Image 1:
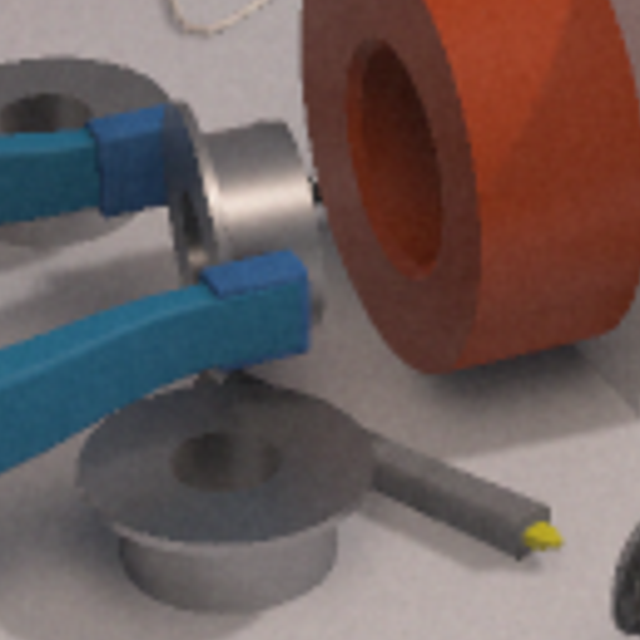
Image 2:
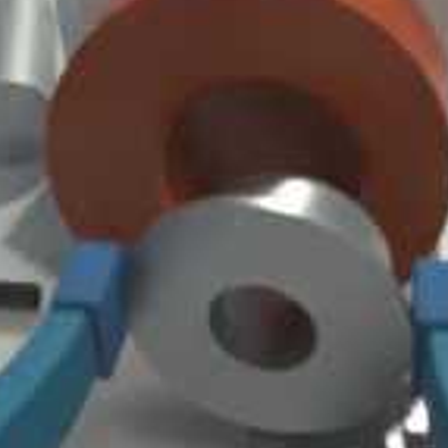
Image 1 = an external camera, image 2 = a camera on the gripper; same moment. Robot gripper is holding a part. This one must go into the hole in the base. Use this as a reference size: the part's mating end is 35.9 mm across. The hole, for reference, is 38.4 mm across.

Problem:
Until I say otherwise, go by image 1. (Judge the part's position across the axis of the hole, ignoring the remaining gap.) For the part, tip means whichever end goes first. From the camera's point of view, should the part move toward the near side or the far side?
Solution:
Toward the far side.
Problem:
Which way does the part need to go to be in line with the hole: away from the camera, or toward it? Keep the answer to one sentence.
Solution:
It needs to go away from the camera.
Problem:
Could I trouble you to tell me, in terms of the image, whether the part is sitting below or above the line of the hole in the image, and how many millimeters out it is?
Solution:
Below, 7.2 mm
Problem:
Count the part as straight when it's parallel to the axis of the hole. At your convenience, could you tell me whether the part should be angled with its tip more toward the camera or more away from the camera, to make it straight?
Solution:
Away
